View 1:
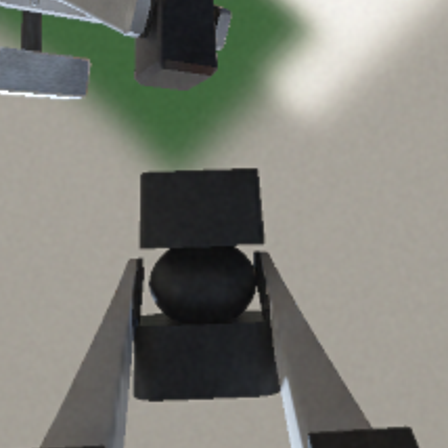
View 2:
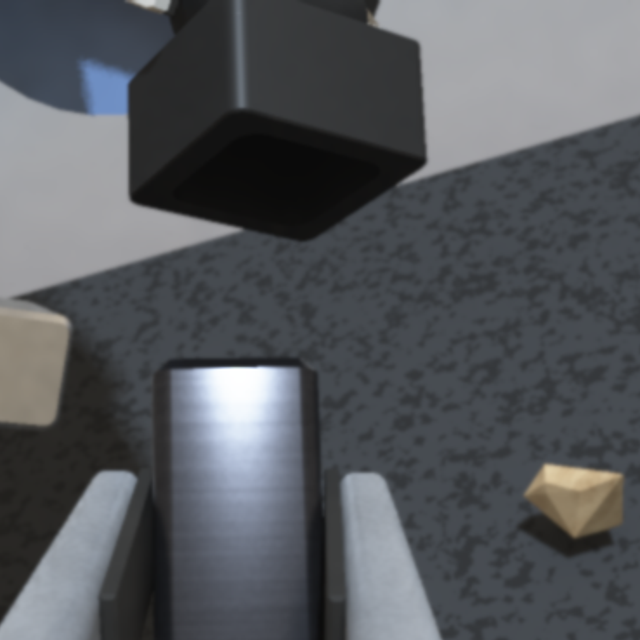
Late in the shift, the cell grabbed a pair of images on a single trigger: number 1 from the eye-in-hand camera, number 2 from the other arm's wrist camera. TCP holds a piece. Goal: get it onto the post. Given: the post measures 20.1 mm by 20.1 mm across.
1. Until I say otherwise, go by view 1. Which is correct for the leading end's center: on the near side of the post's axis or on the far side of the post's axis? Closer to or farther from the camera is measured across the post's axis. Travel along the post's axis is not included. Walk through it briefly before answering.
View 1: leading end at (199, 177), post at (175, 80)
View 2: leading end at (275, 183), post at (234, 378)
Let g be the gap along the axis, d the offset away from view 1's camera, and s the offset to the right in view 1
s ≈ 5.9 mm
In view 1 it looks 26.4 mm out along the axis: 0.95 g + 0.31 d - 0.01 s = 26.4
In view 2 it looks 6.0 mm across the axis (right is positive): 0.5 d + 0.87 s = 6.0
Solving: g = 27.3 mm, d = 1.7 mm
Answer: far side
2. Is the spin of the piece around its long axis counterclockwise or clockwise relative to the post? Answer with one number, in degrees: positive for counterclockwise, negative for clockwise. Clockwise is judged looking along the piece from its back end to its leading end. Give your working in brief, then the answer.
Across its leading end, its midline runs from (145, 179) to (253, 175)
Matched to the post, that would run from (150, 175) to (243, 179)
So it's rolled about 30° counterclockwise
Answer: 30
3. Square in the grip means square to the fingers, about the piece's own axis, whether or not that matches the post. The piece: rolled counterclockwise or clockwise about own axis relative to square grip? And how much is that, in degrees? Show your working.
Across its leading end, its midline runs from (145, 179) to (253, 175)
Square in the fingers, that would run from (145, 179) to (253, 175)
So it's rolled about 0°
Answer: 0°
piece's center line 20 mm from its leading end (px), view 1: (202, 260)
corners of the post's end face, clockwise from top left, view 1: (140, 85), (163, 68), (212, 76), (186, 90)
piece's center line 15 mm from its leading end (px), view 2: (271, 79)
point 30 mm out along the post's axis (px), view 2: (229, 159)
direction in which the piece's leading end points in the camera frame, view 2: [0.04, 0.97, -0.22]
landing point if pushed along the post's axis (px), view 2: (281, 381)
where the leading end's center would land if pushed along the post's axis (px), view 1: (195, 81)
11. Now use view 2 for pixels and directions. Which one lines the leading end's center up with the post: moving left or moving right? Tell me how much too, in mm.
left, 5.9 mm
